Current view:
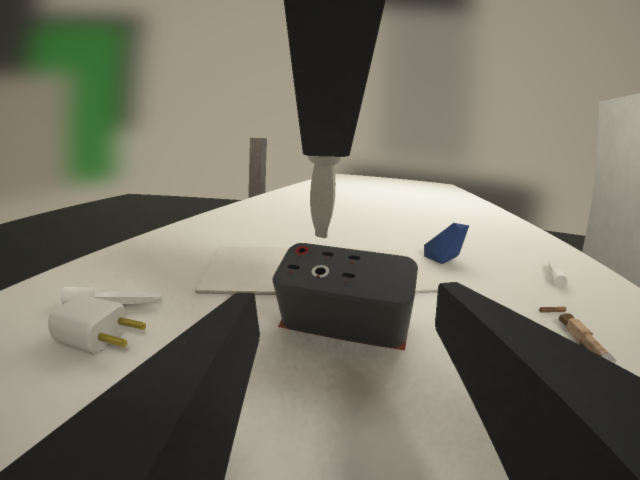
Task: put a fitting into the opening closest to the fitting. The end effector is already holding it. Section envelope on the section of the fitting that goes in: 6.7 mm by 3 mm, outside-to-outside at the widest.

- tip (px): (321, 235)
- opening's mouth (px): (327, 254)
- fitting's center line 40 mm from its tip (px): (323, 174)
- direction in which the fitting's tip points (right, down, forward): [-0.03, 0.66, 0.75]
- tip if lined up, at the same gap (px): (326, 233)
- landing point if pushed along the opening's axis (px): (323, 256)
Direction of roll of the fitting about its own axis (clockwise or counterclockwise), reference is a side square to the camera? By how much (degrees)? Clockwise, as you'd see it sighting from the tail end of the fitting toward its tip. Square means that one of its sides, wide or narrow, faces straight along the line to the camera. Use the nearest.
Unclear from this view: somewhere between 26.0° clockwise and 4.0° counterclockwise. I'd look again from closer, or from another side.
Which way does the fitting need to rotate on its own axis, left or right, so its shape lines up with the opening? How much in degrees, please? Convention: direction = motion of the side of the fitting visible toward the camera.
Can't tell exactly from this view: somewhere between 7.0° left and 23.0° right. A closer look or another angle would help.
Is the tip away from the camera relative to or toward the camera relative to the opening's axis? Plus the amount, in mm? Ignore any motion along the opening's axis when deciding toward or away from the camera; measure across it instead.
toward, 2 mm
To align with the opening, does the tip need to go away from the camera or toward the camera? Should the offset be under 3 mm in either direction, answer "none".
none
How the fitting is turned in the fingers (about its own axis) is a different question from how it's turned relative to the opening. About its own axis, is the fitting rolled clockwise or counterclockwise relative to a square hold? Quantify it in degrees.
Hard to tell from this view: somewhere between 24.0° clockwise and 6.0° counterclockwise. A closer look or another angle would help.
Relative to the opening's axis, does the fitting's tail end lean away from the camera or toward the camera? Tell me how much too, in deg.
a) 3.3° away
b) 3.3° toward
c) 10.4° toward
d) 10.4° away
c
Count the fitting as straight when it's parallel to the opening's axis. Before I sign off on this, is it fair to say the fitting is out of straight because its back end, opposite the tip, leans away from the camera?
No
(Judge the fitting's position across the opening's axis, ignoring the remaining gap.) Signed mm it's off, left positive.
3 mm
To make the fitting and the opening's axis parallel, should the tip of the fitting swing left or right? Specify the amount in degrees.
right, 5.1°
